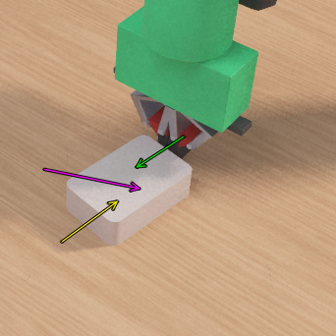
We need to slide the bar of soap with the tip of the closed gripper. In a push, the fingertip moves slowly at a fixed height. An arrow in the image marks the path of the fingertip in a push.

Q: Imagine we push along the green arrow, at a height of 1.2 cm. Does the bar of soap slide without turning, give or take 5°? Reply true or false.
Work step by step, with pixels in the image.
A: The push goes from (183, 136) to (136, 166).
In the image, it goes mostly left.
The center of mass is at (129, 188).
The push's line passes above the center of mass.
Pushing left, above the center of mass, turns it counterclockwise.
Answer: false
